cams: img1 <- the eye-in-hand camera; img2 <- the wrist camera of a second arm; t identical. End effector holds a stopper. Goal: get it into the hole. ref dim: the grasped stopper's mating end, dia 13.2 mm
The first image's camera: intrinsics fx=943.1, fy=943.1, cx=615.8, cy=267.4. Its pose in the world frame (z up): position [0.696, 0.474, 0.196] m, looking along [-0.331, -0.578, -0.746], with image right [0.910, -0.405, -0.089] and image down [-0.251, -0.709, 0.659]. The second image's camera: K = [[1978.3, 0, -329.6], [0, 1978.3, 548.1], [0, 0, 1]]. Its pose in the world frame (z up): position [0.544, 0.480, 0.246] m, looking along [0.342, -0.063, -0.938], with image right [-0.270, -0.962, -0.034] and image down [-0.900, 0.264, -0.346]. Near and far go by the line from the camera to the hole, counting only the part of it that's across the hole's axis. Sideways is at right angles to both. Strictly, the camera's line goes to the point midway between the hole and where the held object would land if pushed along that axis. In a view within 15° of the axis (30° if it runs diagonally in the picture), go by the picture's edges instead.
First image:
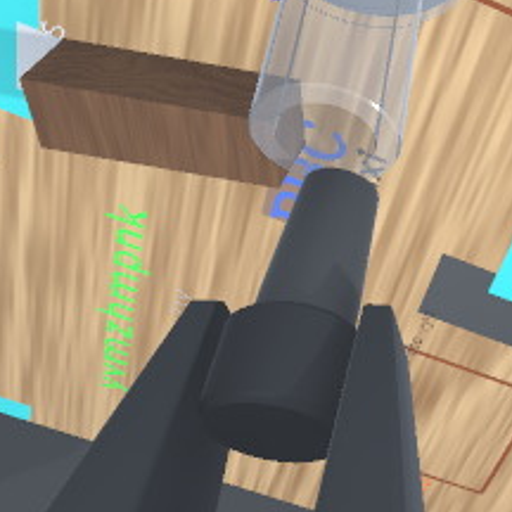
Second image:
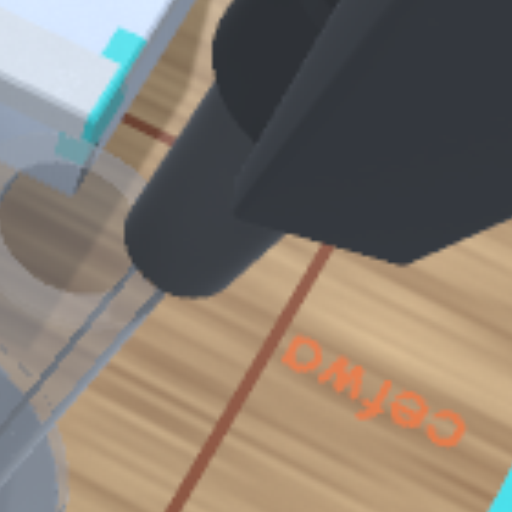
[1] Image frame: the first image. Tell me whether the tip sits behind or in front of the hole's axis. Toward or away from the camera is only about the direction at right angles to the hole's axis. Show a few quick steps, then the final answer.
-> The first image: tip at (340, 192), hole at (325, 138)
The second image: tip at (182, 243), hole at (70, 227)
Let g be the gap along the axis, d the offset away from the first image's camera, and s the offset to the right in the first image
s ≈ 3.4 mm
In the first image it looks 7.3 mm out along the axis: 0.76 g + 0.65 d - 0.01 s = 7.3
In the second image it looks 8.8 mm across the axis (right is positive): 1.0 d - 0.09 s = 8.8
Solving: g = 1.9 mm, d = 9.1 mm
Answer: behind
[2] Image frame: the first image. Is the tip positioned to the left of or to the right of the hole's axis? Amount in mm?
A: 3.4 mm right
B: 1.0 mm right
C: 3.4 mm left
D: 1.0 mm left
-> A
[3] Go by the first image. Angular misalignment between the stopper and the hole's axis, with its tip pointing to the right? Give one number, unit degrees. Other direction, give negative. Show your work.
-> Tip at (340, 192)
30 mm back along its center line: (290, 371)
If it were straight, that would be at (307, 374)
The difference has a component of 17.2 px to the left
At about 8.17 px/mm, that's 17.2 / 8.17 = 2.1 mm
Its back end leans asin(2.1 / 30) = 4° that way, so its tip points to the right
Answer: 4
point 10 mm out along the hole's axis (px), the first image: (314, 194)
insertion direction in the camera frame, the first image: [-0.02, -0.82, 0.57]
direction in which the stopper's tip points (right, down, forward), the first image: [0.04, -0.81, 0.59]
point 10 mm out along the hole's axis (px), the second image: (118, 162)
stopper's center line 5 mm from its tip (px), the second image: (207, 214)
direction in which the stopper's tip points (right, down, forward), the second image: [-0.19, 0.35, 0.92]
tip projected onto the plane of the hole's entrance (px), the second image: (173, 254)
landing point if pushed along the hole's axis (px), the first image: (342, 183)
